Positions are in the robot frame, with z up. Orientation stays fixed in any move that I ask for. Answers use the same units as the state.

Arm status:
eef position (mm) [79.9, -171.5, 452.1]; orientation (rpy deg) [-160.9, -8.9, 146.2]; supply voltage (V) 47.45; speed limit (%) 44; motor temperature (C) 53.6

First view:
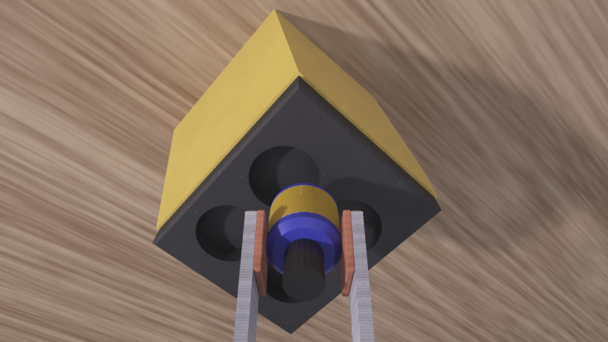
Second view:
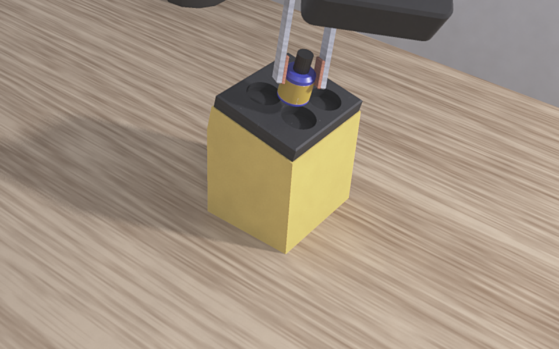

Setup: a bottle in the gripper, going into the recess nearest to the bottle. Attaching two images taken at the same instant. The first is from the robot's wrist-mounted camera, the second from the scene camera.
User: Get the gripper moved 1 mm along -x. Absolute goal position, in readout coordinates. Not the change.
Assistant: [78.9, -171.5, 452.1]
